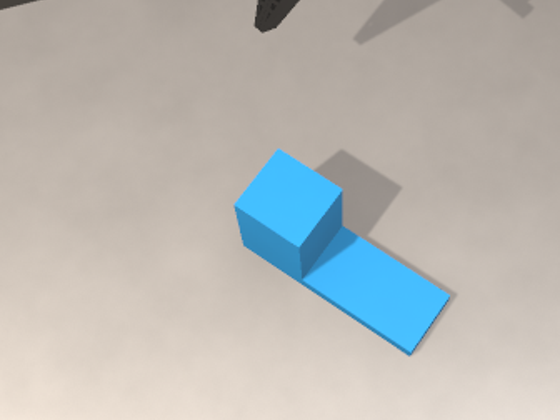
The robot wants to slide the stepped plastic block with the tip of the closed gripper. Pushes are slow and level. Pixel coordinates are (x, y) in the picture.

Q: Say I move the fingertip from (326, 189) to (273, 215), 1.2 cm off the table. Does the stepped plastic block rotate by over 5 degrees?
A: Yes.
